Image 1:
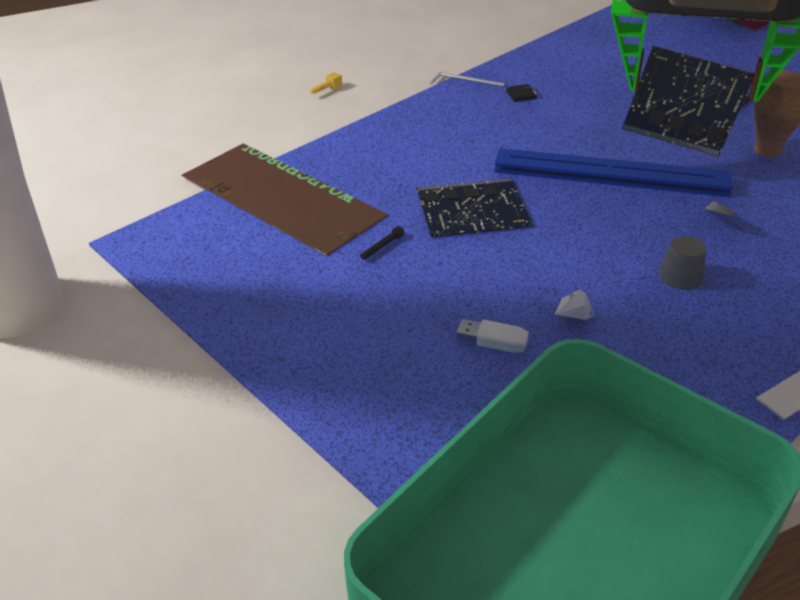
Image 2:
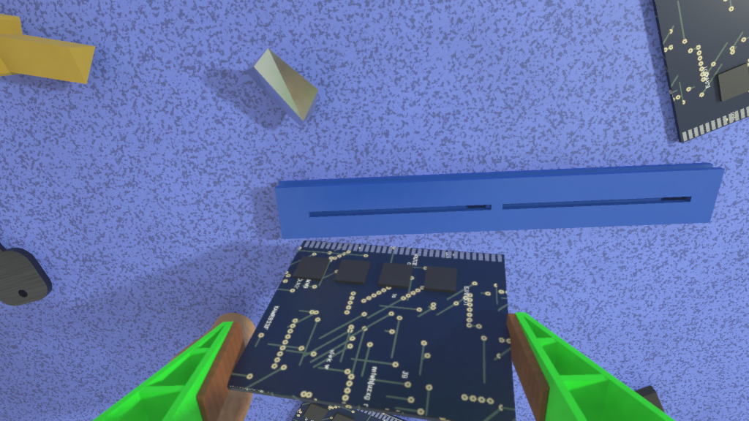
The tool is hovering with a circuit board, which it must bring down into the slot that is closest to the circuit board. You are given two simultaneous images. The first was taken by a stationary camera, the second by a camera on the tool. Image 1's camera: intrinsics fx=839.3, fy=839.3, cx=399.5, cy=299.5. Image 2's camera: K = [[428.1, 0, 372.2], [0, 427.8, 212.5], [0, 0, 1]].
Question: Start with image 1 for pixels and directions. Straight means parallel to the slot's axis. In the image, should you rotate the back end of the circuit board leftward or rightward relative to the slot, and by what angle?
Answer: Leftward, 10.1°

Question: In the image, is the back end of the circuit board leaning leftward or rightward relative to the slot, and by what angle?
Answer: Rightward, 10.1°

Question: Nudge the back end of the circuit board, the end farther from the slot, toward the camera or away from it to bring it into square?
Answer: Toward the camera

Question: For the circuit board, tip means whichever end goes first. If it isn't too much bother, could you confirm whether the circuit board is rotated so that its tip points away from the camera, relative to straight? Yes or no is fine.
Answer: No

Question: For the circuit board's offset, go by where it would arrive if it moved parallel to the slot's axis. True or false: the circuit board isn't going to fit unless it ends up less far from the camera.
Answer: True

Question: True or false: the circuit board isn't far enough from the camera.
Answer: False

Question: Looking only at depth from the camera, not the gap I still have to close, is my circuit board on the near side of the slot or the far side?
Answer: It's on the far side.
